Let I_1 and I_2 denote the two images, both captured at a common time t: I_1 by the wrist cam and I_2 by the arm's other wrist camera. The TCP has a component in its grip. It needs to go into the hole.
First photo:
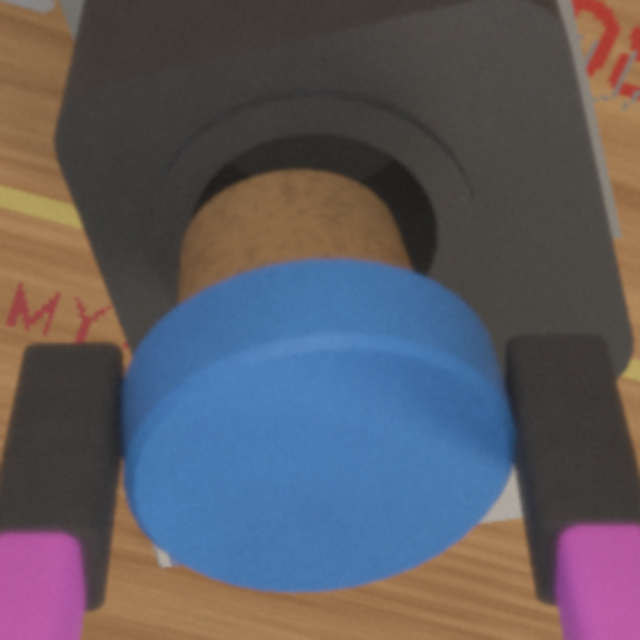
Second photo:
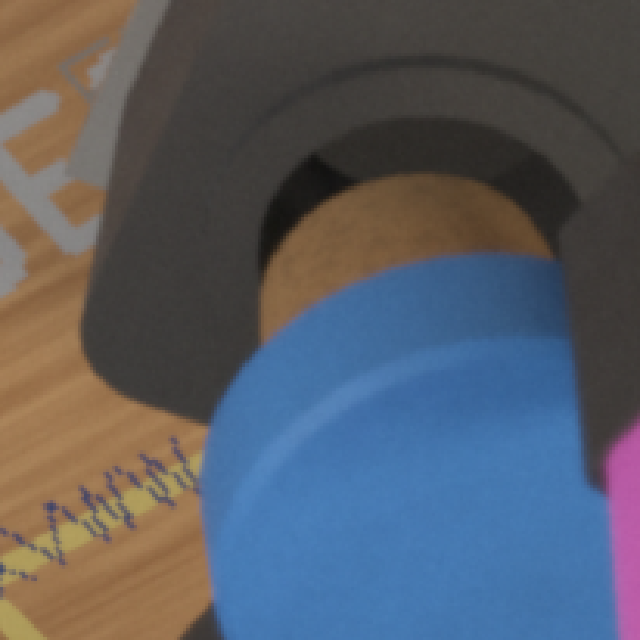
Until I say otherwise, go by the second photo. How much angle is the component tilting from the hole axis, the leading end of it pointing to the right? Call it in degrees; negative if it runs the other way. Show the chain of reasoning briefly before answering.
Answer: Leading end at (406, 296)
30 mm back along its center line: (479, 547)
If it were straight, that would be at (406, 547)
The difference has a component of 73.8 px to the right
At about 13.68 px/mm, that's 73.8 / 13.68 = 5.4 mm
Its rear end leans asin(5.4 / 30) = 10° that way, so its leading end points to the left
=> -10

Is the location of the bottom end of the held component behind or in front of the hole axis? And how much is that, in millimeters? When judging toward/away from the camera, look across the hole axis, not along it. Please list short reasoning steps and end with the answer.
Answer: The second photo: leading end at (406, 296), hole at (425, 258)
The first photo: leading end at (290, 251), hole at (313, 238)
Let g be the gap along the axis, d the offset away from the second photo's camera, and s the offset to the right in the second photo
s ≈ -1.7 mm
In the second photo it looks 3.2 mm out along the axis: 0.59 g + 0.81 d + 0.01 s = 3.2
In the first photo it looks -2.8 mm across the axis (right is positive): -0.8 d + 0.6 s = -2.8
Solving: g = 2.4 mm, d = 2.2 mm
=> 2.2 mm behind

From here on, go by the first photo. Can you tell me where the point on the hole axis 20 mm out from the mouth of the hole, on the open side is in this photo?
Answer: (316, 351)

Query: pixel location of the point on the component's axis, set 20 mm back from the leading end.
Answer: (309, 388)

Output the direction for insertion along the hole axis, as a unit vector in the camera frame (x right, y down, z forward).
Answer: [0.01, -0.45, 0.89]

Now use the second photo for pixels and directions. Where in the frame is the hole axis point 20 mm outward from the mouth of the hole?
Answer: (427, 412)

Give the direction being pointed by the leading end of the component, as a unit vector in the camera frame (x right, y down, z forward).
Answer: [-0.17, -0.45, 0.88]

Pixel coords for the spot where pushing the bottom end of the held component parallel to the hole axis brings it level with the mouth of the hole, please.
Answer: (406, 279)

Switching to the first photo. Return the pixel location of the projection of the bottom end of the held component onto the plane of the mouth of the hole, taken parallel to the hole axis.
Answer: (289, 239)
